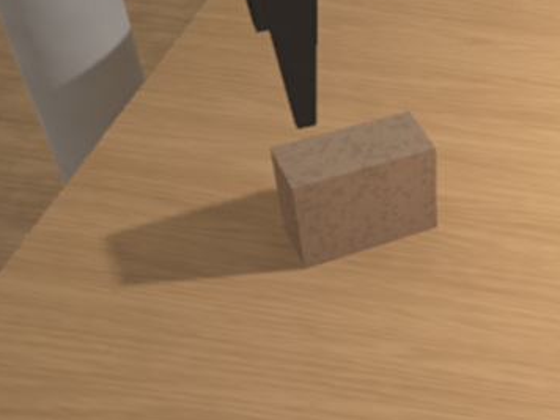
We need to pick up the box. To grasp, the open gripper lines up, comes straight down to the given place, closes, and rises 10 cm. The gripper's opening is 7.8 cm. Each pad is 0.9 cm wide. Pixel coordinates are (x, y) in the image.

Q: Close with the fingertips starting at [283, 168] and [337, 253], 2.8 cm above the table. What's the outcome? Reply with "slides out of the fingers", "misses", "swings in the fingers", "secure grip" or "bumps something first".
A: secure grip
